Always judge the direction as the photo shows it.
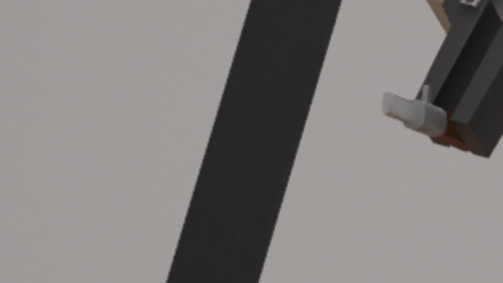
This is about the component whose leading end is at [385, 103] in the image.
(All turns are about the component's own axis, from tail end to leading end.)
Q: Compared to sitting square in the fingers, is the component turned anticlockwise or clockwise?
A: anticlockwise
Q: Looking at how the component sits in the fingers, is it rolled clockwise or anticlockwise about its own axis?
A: anticlockwise
